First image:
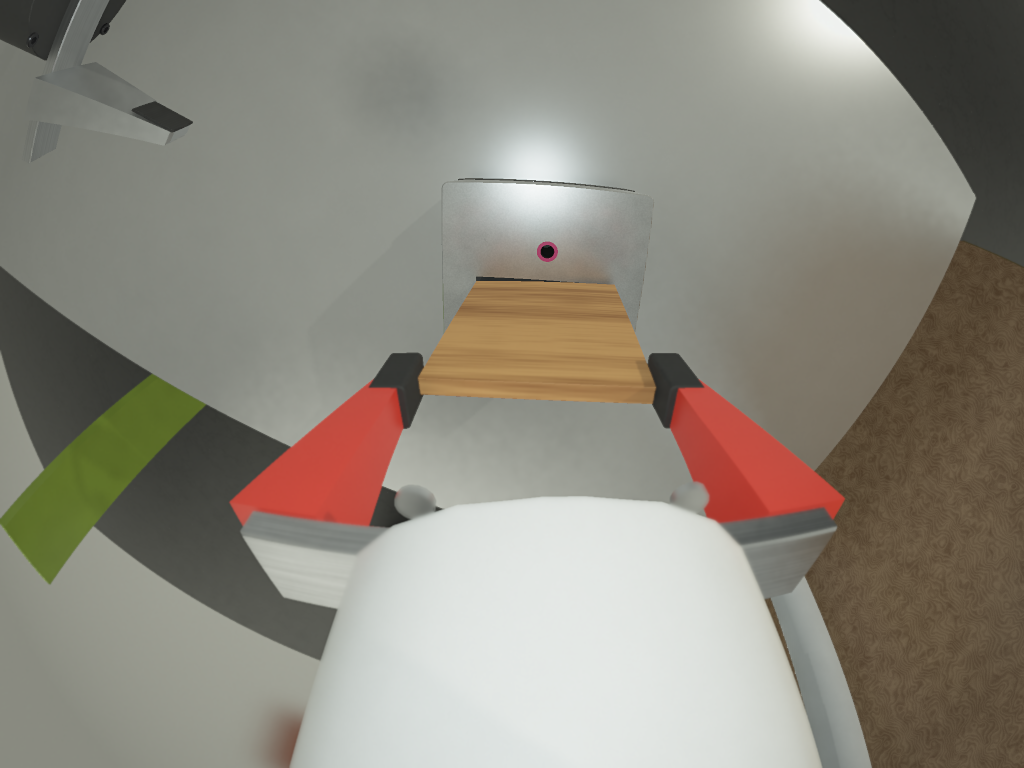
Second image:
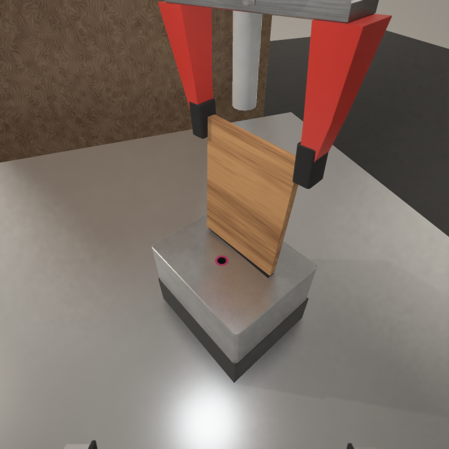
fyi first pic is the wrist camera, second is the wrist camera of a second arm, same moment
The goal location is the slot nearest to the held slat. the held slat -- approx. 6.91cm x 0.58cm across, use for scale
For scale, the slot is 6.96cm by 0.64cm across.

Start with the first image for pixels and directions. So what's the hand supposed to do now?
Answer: Swing the held slat's rear end 3° right, pivoting on its leading end. Twist it 3° clockwise, as seen from its rear end. Then slide it straight in.
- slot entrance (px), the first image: (544, 286)
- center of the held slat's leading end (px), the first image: (545, 287)
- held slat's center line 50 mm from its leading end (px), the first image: (541, 326)
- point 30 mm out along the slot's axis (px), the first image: (546, 305)
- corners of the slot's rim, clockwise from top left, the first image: (476, 276), (613, 285), (612, 297), (475, 288)
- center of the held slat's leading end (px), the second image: (238, 247)
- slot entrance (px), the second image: (238, 249)
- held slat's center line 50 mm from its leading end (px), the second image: (244, 199)
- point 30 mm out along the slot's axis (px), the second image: (239, 221)
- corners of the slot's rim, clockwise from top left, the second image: (208, 228), (213, 224), (273, 273), (268, 278)
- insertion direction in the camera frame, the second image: [0.01, 0.72, 0.69]
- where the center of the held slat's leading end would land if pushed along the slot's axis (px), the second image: (238, 249)
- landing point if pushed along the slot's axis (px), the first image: (545, 286)
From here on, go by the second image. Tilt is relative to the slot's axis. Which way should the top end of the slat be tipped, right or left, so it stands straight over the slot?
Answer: It should be tipped left.
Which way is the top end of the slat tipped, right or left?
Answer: It's tipped right.
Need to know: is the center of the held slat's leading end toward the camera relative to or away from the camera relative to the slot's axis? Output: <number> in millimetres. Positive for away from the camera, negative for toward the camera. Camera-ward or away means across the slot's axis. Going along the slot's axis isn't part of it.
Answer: 0.1
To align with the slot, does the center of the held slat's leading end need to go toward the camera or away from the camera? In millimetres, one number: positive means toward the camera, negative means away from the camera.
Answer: 0.1
